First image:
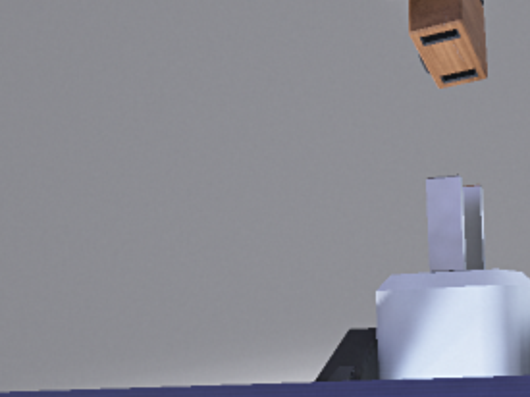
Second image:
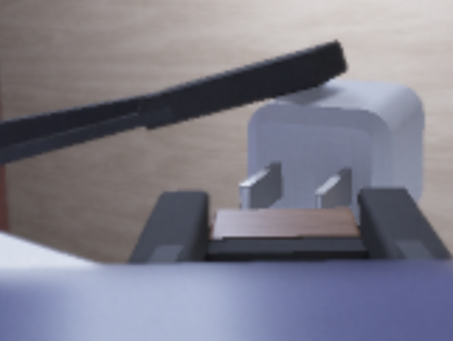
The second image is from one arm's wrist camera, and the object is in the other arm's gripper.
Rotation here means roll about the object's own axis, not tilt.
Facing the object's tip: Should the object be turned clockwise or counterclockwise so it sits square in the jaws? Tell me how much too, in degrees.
Counterclockwise, 18 deg
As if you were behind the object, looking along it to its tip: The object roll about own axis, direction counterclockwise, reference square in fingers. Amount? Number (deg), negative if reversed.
18
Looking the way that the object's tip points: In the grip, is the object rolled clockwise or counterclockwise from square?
Counterclockwise
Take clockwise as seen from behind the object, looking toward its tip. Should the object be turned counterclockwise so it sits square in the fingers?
No
